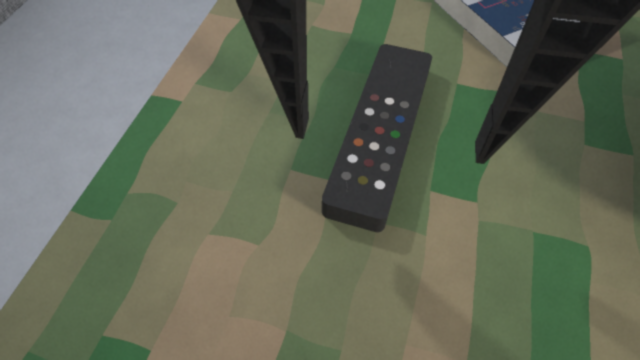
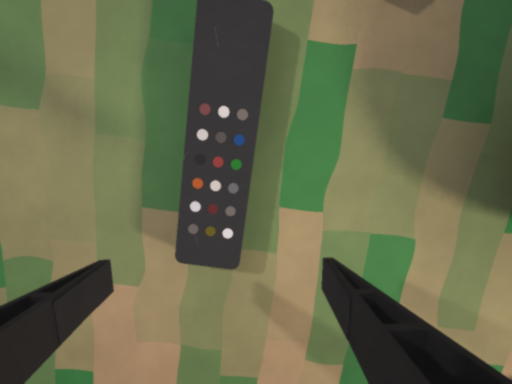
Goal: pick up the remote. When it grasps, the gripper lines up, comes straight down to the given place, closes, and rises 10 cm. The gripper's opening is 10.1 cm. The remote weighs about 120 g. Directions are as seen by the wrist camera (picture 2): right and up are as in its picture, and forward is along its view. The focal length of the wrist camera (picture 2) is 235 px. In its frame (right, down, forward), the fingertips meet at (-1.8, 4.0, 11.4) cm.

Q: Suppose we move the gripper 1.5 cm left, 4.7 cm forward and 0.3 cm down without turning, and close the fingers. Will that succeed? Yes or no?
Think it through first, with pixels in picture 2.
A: Open fingertips: (132, 255) and (280, 253)
Their height above the table: 2.3 cm
Way in: clear.
Between the pads: nothing. They close 0.5 cm short of it.
Answer: No

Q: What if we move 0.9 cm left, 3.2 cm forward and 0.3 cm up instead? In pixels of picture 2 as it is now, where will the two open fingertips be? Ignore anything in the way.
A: (129, 251) and (292, 250)

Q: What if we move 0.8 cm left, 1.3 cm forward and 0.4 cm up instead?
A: (113, 259) and (301, 257)

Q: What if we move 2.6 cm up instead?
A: (112, 221) and (321, 219)

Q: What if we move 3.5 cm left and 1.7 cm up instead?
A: (39, 239) and (250, 237)
